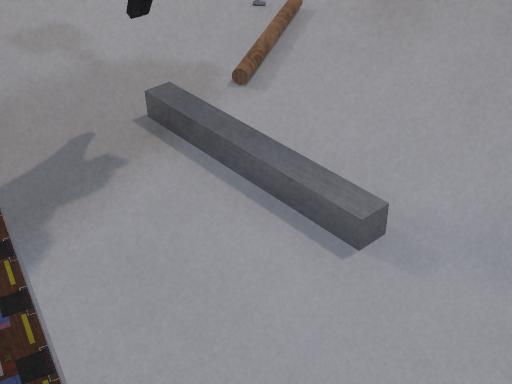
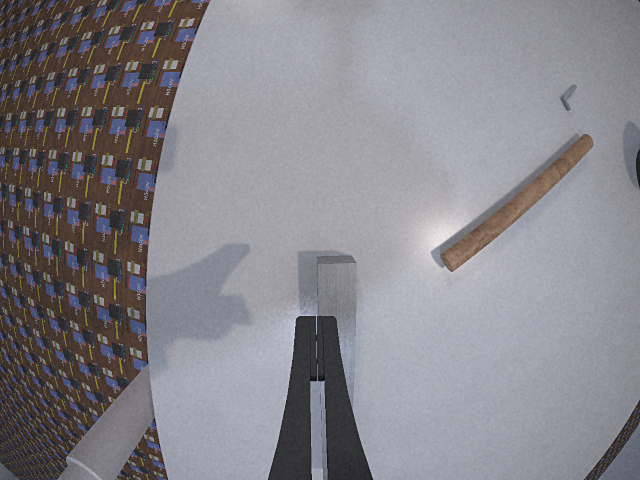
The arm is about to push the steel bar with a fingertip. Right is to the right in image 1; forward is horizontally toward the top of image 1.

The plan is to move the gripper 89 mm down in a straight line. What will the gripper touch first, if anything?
The steel bar
